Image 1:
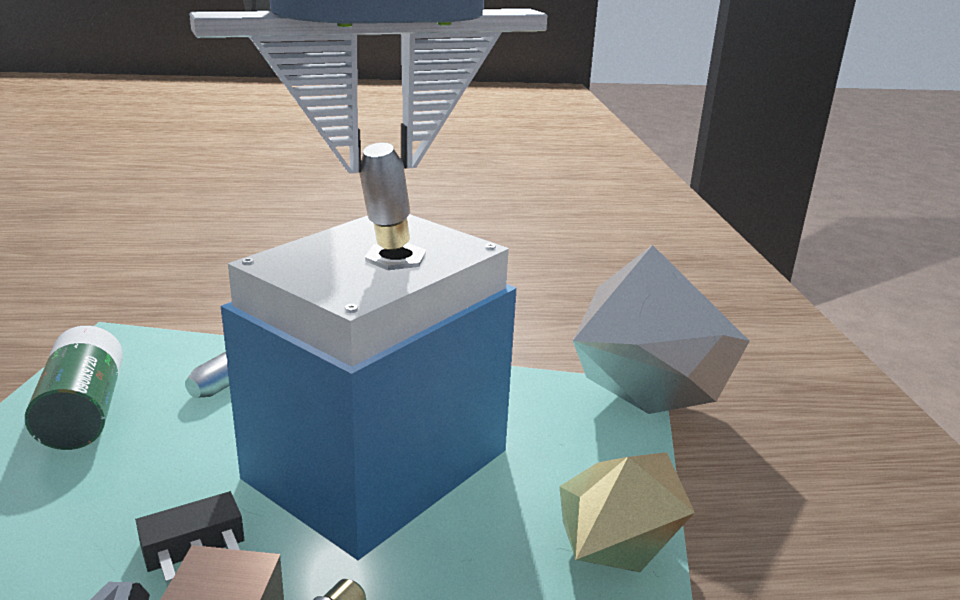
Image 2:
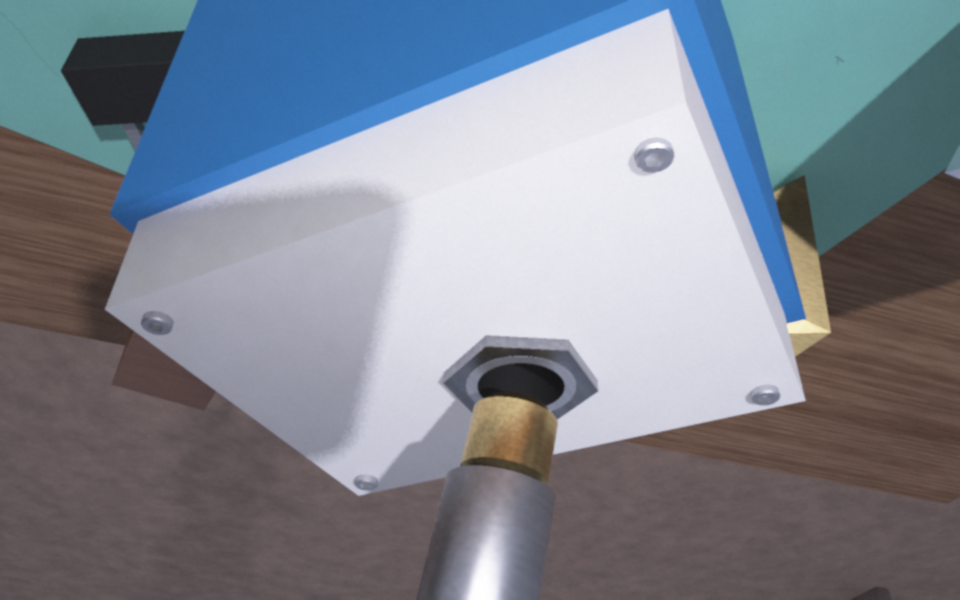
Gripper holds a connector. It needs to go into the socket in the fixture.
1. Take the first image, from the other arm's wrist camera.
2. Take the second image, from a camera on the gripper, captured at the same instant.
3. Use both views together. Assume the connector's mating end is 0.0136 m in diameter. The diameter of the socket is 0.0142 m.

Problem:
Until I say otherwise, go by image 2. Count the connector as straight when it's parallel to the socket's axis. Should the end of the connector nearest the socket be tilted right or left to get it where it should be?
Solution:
left

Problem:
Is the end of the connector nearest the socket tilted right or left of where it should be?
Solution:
right

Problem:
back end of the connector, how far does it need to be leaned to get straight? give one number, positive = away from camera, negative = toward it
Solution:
-6°

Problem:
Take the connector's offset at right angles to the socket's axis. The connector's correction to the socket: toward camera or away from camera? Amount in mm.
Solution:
Away from camera, 0.7 mm.
